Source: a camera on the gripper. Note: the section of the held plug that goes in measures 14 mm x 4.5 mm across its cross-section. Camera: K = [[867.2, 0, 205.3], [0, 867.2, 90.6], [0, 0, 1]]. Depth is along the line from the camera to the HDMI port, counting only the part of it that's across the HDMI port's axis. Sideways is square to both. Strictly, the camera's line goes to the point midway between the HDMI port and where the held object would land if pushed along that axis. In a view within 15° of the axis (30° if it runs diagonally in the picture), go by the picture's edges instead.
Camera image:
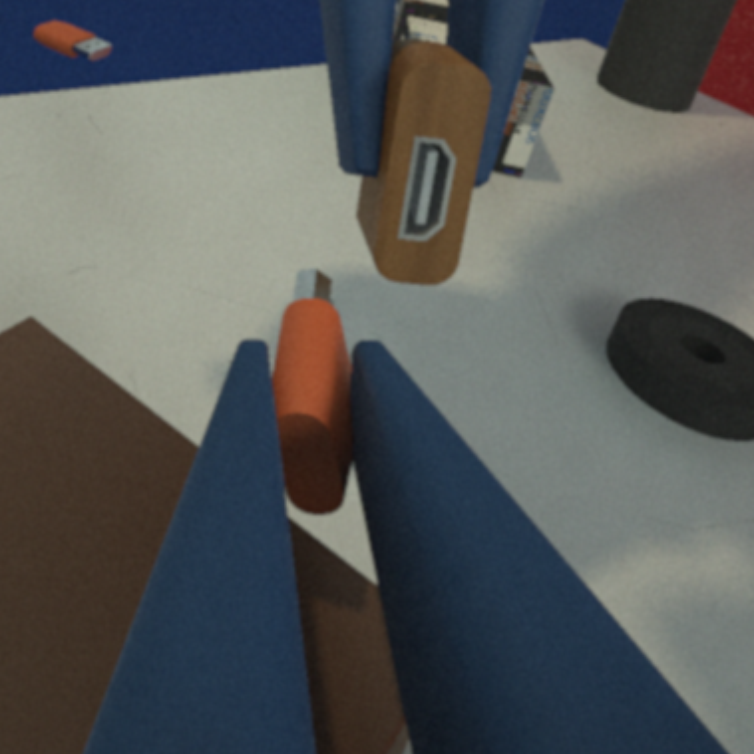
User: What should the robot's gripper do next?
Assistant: Tilt the held plug's back end 12° right and 3° to the near side, pivoting on its leading end. Turn it 19° clockwise, as seen from its back end. Move the held plug 20.5 mm right and 8.2 mm to the near side. Then push it straight in.
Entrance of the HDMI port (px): [428, 190]
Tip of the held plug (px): [322, 309]
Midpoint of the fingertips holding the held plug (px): [308, 391]
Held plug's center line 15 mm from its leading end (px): [316, 379]
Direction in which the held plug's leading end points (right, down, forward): [0.18, -0.37, 0.91]
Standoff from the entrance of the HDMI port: 6.7 mm
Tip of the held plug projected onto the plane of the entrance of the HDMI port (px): [317, 287]
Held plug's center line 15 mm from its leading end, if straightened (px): [336, 367]
